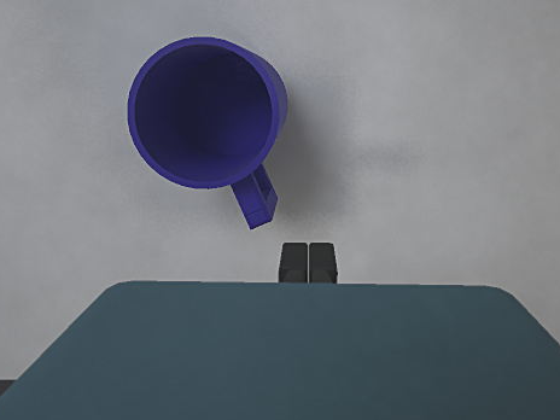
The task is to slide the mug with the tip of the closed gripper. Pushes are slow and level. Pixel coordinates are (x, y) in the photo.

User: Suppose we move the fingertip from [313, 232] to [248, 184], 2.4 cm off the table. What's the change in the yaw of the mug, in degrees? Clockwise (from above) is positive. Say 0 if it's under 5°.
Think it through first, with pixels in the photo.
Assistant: In the photo, it goes mostly left.
The center of mass is at [226, 117].
The push's line passes below the center of mass.
Pushing left, below the center of mass, turns it clockwise.
Answer: 15
